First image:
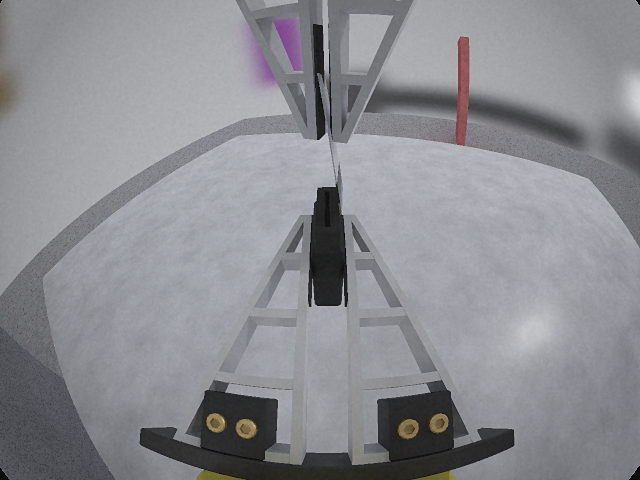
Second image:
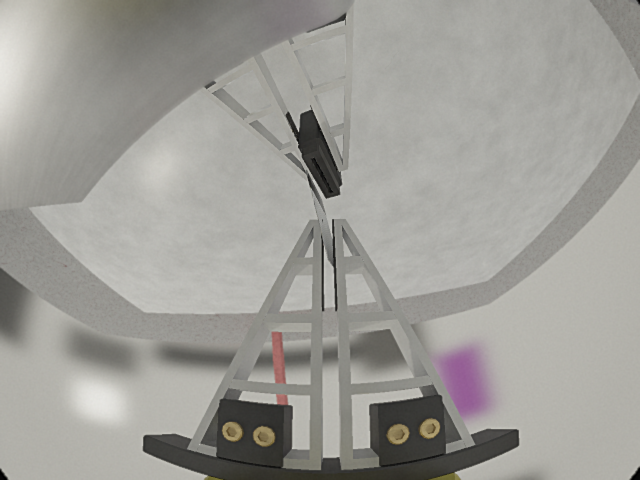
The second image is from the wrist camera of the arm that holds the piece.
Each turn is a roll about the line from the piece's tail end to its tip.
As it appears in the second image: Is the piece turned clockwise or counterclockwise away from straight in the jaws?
Counterclockwise
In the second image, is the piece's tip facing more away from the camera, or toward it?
Away
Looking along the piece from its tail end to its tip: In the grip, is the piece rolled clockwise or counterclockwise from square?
Counterclockwise
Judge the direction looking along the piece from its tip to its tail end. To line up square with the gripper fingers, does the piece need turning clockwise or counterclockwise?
Counterclockwise
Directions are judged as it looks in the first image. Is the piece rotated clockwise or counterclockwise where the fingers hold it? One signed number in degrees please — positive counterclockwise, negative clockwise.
+15
